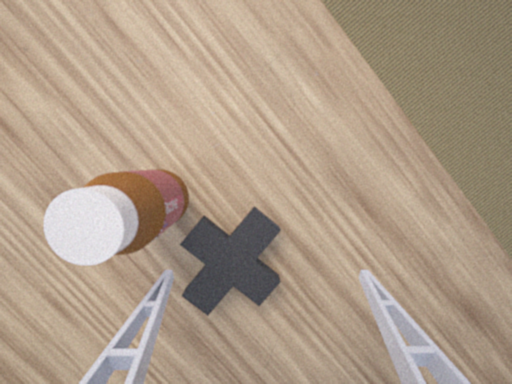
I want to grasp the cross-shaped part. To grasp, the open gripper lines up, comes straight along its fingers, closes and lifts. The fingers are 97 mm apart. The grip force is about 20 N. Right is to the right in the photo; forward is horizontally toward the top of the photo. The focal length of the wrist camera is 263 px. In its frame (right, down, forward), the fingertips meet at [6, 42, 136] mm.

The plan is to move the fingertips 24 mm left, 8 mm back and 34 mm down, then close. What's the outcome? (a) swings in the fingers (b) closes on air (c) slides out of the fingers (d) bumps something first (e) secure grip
c
